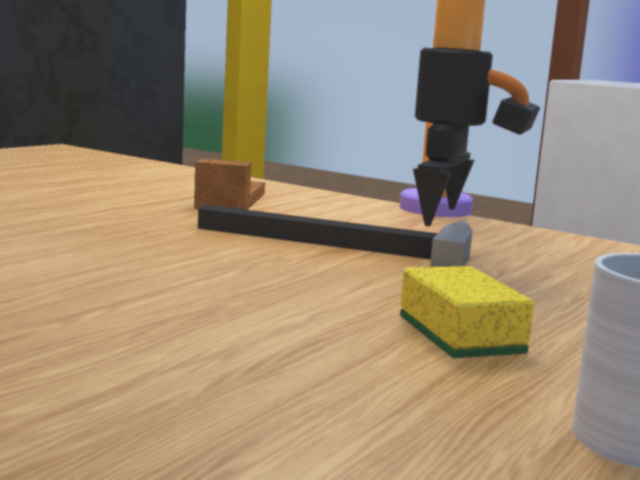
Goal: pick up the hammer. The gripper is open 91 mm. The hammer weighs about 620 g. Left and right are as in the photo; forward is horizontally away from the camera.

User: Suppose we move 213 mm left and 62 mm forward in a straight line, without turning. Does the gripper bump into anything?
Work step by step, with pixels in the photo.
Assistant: Path of the gripper's tip: (440, 217) to (224, 192)
Height above the table: 40 mm to 40 mm
Nothing is in the way.
Answer: No
